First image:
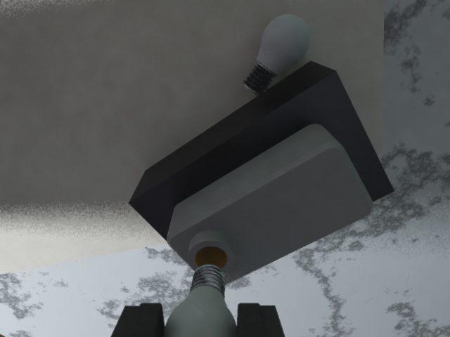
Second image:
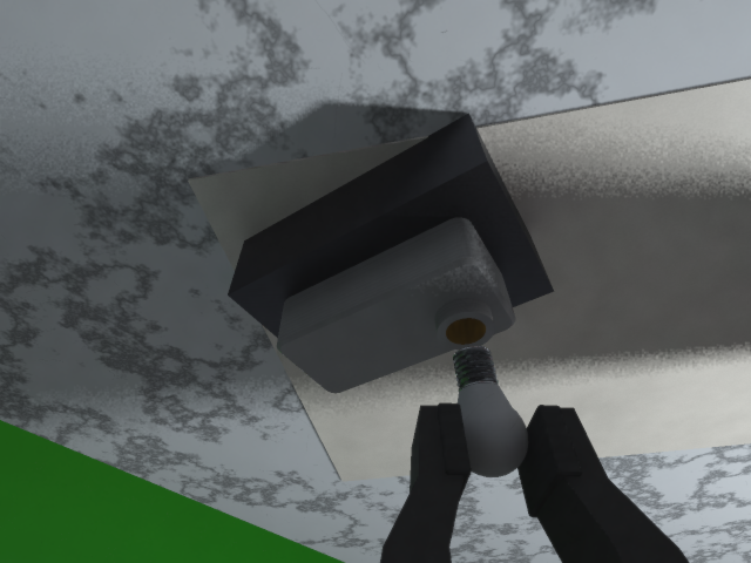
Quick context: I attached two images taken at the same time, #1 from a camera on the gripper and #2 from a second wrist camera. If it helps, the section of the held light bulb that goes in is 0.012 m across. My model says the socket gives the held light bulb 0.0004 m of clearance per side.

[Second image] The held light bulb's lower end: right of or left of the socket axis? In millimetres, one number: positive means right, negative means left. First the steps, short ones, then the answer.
Leading end at [471, 354], socket at [465, 331]
Gap along the axis ≈ 9.1 mm
Pushed straight in, it lands at [466, 331]
Its miss has a component of 1.0 px right
Scale that way ≈ 3.19 px/mm
Offset = 1.0 / 3.19 = 0.3 mm
=> 0.3
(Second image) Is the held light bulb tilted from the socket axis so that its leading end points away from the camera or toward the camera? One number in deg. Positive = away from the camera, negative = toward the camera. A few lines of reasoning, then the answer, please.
If it were straight, the held light bulb would be seen about 53° from end-on
It's seen about 64° from end-on
Its tail end leans 64 - 53 = 11° away from the camera, so its leading end points toward the camera
=> -11
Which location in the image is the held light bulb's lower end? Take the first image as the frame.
[209, 277]
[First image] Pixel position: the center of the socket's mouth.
[211, 258]
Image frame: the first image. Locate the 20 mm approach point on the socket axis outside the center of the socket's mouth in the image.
[209, 304]
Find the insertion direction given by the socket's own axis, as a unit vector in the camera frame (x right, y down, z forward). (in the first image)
[0.00, -0.44, 0.90]
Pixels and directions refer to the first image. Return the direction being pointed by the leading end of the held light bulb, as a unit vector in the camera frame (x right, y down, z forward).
[0.06, -0.27, 0.96]
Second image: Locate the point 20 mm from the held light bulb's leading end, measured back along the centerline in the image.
[484, 418]
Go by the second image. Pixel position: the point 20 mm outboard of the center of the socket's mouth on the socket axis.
[476, 384]
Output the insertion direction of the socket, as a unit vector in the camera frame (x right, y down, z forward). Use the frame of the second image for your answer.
[-0.01, -0.67, 0.74]
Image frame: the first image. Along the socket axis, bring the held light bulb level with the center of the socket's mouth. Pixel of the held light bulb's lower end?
[210, 258]
